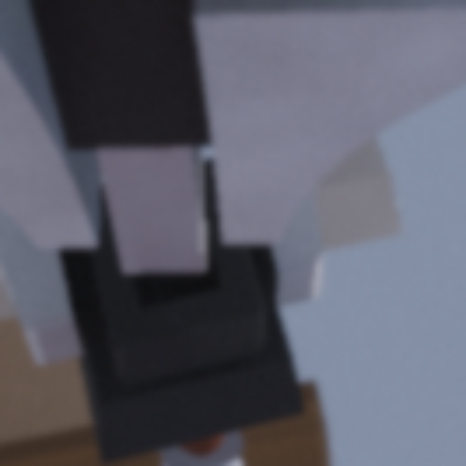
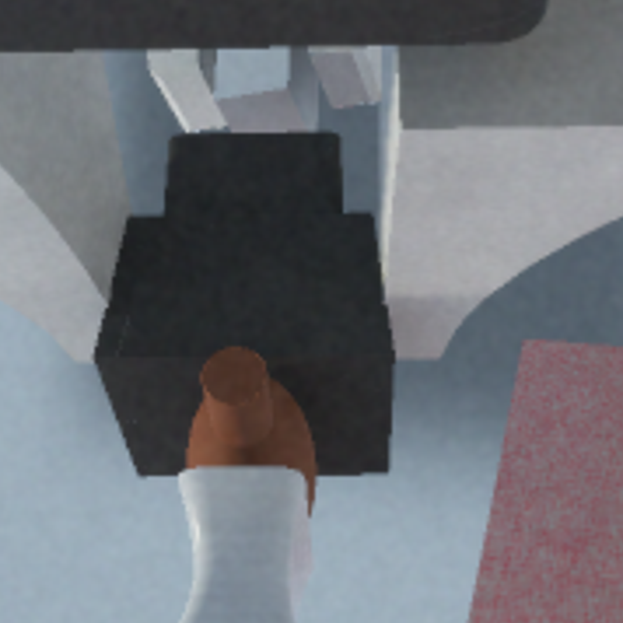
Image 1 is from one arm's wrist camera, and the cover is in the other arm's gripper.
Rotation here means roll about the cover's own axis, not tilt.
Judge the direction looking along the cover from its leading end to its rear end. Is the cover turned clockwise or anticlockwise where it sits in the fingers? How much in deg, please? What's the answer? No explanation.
0°
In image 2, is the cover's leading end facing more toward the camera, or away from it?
away
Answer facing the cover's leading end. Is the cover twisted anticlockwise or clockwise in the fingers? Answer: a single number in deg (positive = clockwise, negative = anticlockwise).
0
